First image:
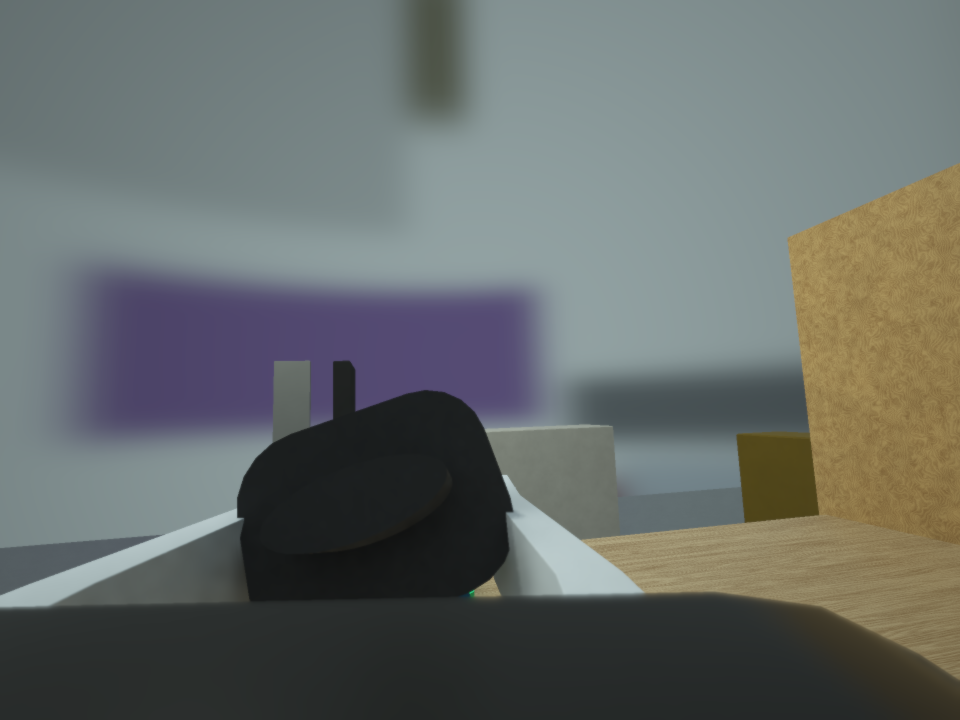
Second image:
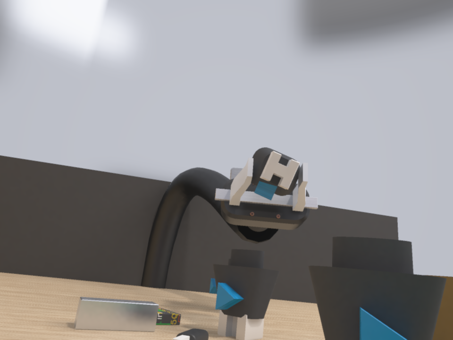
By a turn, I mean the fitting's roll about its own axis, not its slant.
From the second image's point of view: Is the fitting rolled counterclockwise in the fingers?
No
